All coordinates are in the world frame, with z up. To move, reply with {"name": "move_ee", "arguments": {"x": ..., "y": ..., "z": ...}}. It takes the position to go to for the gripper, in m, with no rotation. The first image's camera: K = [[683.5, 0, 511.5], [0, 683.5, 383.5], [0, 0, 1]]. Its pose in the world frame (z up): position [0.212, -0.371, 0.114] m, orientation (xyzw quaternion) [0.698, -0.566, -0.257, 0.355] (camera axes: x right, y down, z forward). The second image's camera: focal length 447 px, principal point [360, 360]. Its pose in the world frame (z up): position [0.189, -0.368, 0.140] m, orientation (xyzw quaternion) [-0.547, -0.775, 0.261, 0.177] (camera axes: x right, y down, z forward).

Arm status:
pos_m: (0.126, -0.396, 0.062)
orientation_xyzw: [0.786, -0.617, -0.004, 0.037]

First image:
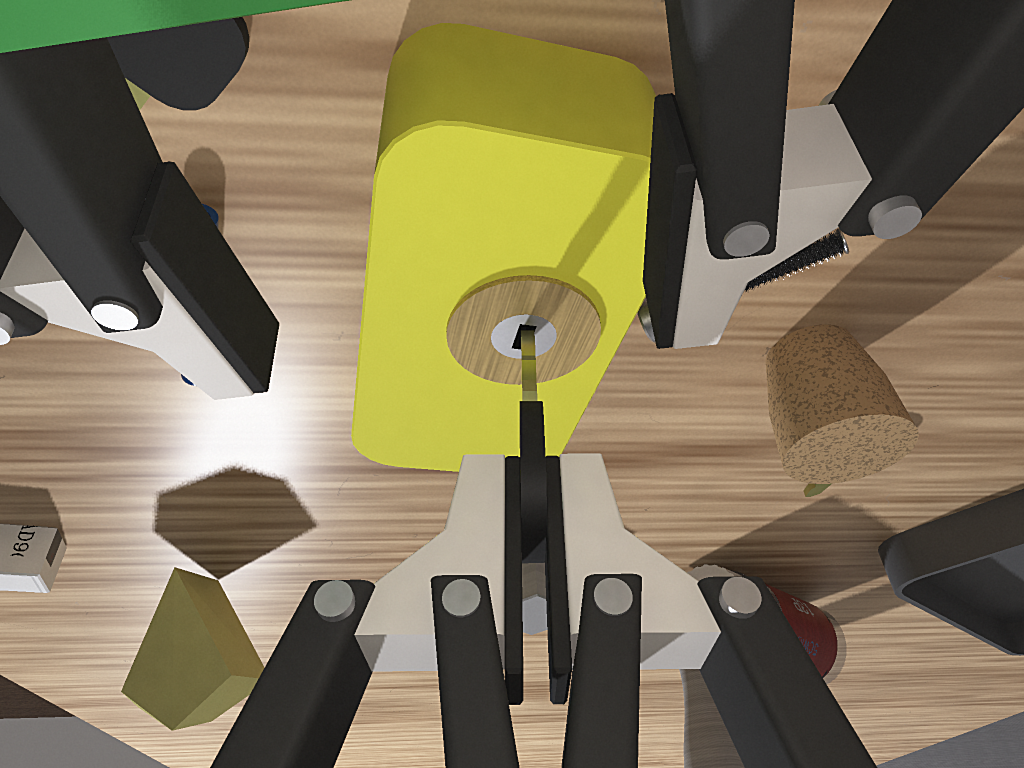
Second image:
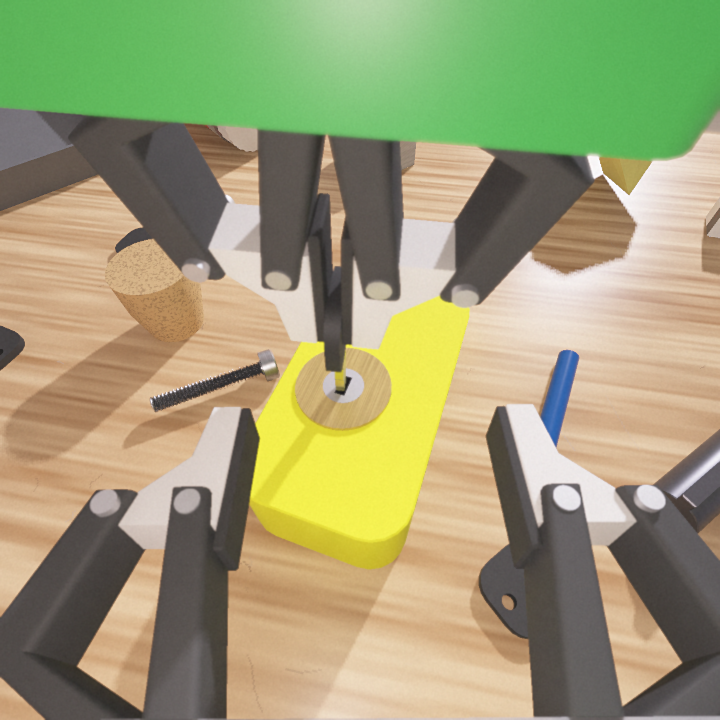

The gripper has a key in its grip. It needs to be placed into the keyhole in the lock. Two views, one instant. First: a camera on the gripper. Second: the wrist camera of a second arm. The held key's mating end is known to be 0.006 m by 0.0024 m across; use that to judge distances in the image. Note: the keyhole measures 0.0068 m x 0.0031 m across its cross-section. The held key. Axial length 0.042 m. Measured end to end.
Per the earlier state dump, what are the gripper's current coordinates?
(0.126, -0.396, 0.062)
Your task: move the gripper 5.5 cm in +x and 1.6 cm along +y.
{"name": "move_ee", "arguments": {"x": 0.181, "y": -0.380, "z": 0.062}}
